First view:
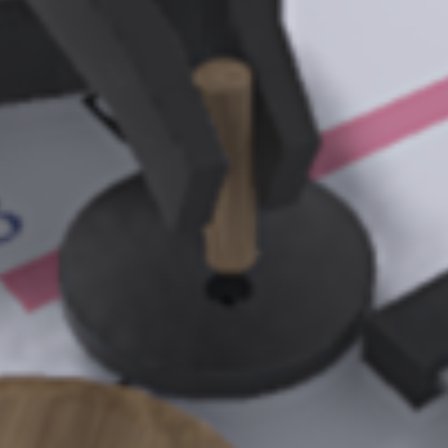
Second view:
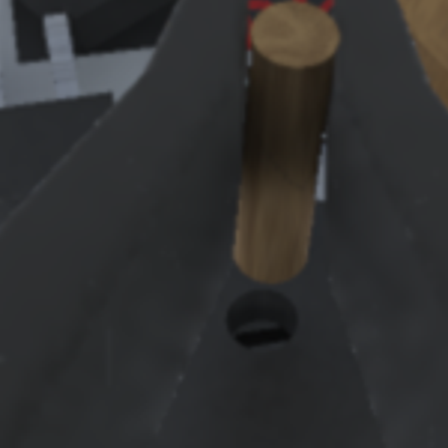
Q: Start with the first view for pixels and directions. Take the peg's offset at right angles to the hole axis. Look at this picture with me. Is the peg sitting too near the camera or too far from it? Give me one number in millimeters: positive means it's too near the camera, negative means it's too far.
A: +2 mm
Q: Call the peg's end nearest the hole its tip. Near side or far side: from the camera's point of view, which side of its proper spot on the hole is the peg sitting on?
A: Near side
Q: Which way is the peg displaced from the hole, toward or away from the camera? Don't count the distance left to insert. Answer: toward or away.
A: toward
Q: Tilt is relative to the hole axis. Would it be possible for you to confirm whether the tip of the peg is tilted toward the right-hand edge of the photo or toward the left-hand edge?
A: It is tilted toward the right-hand edge.
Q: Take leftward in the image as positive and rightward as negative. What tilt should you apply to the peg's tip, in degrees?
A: 3°
